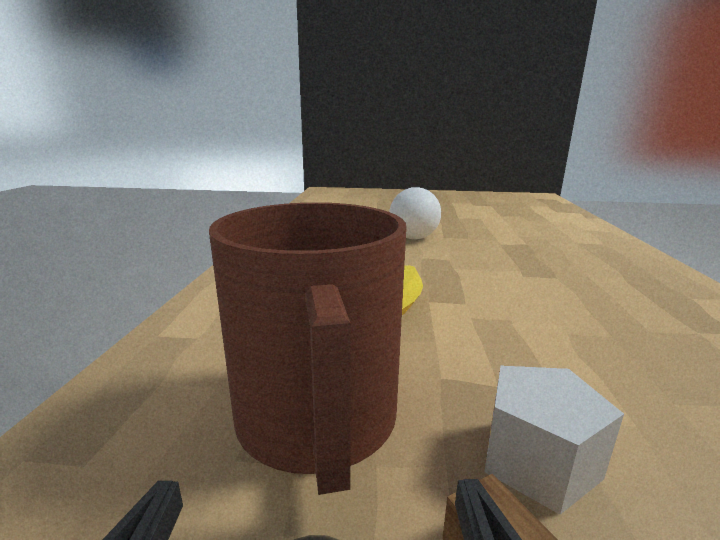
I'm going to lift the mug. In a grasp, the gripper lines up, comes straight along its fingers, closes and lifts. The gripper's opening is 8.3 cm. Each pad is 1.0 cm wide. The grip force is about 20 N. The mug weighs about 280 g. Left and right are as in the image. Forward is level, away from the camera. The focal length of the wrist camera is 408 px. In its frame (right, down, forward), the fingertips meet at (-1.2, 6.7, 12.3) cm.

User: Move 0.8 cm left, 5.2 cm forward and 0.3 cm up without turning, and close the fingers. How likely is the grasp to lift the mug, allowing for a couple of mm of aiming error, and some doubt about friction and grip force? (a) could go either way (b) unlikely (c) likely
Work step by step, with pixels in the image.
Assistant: Open fingertips: (213, 378) and (411, 378)
Their height above the table: 4.8 cm
Way in: clear.
The fingers overlap it by 3.3 cm from their tips.
Width at the pads: 1.2 cm
Once gripped, the pads press on it head-on.
Weight: about 280 g
Center of mass: (315, 343)
The pads can hold that.
Answer: c

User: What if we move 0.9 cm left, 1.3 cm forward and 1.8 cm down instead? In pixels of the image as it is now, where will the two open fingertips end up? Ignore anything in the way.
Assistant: (177, 497) and (416, 496)

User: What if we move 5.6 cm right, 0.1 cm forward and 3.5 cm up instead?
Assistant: (370, 396) and (672, 396)

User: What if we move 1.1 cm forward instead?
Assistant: (195, 462) and (448, 461)

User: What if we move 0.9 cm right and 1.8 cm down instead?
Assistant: (218, 533) and (479, 531)
